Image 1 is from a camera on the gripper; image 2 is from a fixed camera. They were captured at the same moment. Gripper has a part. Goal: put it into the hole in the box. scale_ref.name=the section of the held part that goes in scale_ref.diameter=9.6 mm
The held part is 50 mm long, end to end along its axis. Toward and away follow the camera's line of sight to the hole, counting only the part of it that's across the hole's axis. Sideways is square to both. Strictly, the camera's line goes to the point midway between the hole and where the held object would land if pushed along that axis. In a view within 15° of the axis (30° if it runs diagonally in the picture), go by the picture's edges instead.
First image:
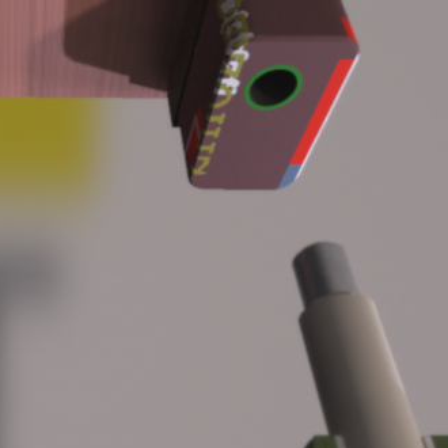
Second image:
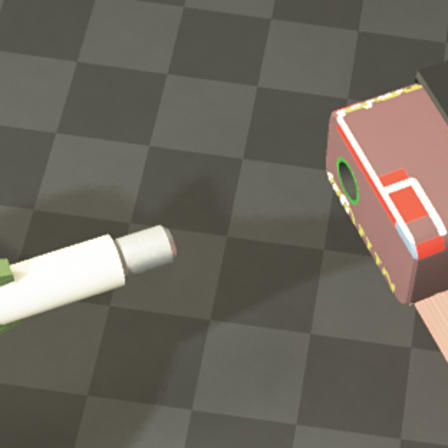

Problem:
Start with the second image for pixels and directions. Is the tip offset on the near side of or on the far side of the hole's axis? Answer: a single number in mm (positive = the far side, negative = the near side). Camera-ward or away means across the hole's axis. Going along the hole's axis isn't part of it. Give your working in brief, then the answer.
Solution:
The second image: tip at (171, 242), hole at (348, 181)
The first image: tip at (316, 252), hole at (273, 88)
Let g be the gap along the axis, d the offset away from the second image's camera, and s the offset downward in the second image
s ≈ -0.4 mm
In the second image it looks 45.0 mm out along the axis: 0.95 g + 0.3 d = 45.0
In the first image it looks 31.6 mm out along the axis: 0.69 g - 0.63 d + 0.36 s = 31.6
Solving: g = 47.0 mm, d = 1.1 mm
=> 1.1

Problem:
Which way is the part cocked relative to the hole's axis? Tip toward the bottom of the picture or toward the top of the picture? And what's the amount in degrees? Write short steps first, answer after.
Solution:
Tip at (171, 242)
30 mm back along its center line: (50, 281)
If it were straight, that would be at (52, 284)
The difference has a component of 4.0 px toward the top of the picture
At about 4.26 px/mm, that's 4.0 / 4.26 = 0.9 mm
Its back end leans asin(0.9 / 30) = 2° that way, so its tip points toward the bottom of the picture
=> Down, 2°
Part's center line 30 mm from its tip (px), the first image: (360, 394)
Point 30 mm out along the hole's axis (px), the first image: (300, 188)
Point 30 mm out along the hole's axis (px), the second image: (237, 220)
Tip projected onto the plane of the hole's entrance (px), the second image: (346, 179)
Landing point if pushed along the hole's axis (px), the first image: (271, 85)

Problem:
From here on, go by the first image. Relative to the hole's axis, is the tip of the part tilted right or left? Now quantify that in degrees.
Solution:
Left, 1°

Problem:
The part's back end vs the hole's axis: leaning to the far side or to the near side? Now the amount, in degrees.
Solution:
Near side, 1°
